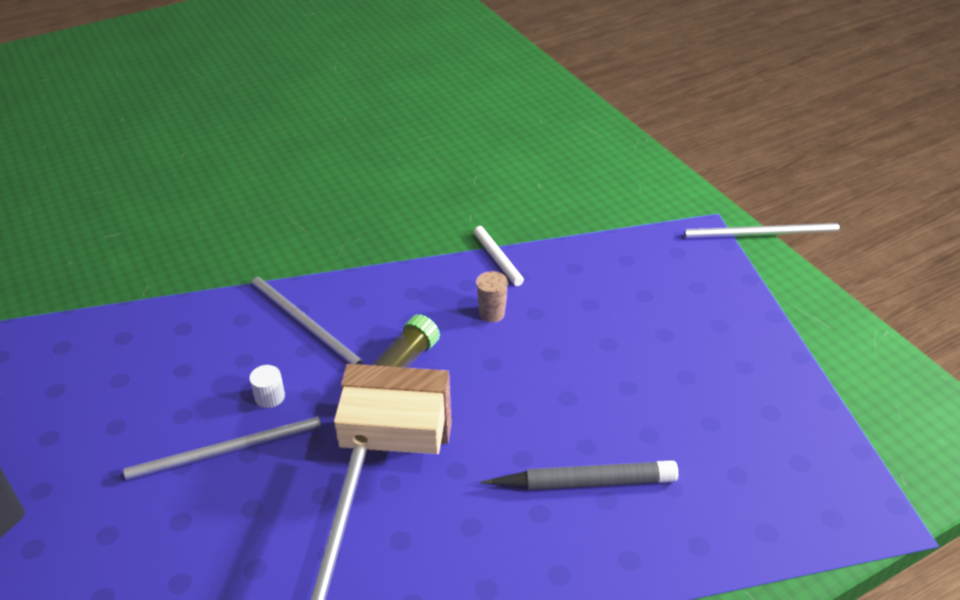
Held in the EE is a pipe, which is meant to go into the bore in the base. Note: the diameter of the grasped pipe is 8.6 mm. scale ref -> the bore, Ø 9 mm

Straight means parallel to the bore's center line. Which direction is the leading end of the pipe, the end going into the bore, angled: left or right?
right
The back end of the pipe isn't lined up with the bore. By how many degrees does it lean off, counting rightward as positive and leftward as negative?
-1.6°
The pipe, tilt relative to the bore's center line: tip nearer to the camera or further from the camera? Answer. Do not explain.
further
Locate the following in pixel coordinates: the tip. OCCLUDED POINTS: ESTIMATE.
(360, 448)
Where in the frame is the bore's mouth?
(360, 439)
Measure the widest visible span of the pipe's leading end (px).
13 px
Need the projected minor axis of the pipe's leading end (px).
8 px
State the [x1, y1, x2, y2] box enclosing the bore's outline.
[353, 435, 367, 444]
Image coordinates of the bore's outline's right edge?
(367, 441)
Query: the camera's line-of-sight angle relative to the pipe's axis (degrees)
50.9 deg
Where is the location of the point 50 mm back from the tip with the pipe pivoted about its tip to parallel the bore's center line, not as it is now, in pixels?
(345, 510)
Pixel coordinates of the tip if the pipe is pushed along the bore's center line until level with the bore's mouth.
(362, 439)
